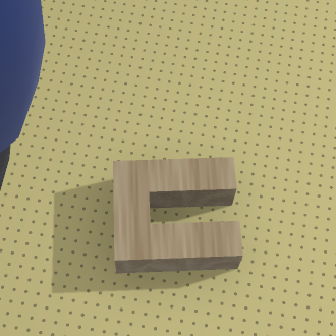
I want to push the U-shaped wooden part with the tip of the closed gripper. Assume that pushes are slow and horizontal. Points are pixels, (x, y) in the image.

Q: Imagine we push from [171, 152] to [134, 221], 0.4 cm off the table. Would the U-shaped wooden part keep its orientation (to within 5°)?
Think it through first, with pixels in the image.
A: In the image, it goes mostly down.
The center of mass is at [170, 215]. Projected to the push's height, it's at [169, 220].
The push's line passes left of the center of mass.
Pushing down, left of the center of mass, turns it counterclockwise.
Answer: No
